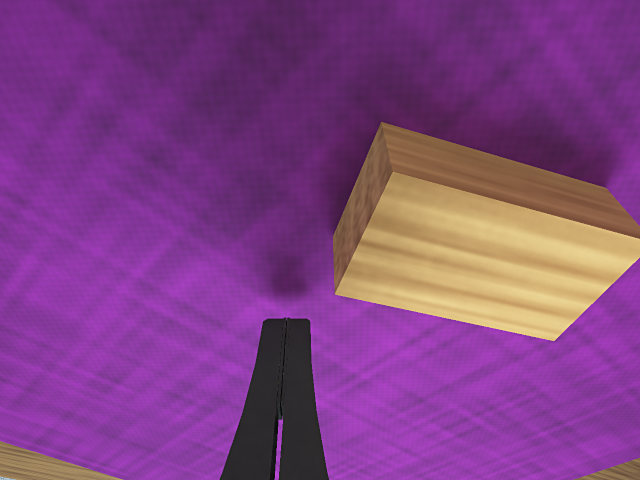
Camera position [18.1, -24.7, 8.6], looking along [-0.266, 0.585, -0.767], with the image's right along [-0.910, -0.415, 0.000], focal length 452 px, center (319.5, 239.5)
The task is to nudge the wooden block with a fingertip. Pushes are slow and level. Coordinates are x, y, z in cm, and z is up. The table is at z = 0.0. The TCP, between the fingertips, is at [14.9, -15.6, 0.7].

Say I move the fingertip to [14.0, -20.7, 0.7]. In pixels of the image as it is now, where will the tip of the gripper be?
[420, 192]

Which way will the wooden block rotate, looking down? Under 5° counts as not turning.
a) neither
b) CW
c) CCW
b

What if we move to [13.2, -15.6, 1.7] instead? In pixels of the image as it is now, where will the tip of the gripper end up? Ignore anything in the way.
[346, 371]

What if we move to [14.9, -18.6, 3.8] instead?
[340, 359]
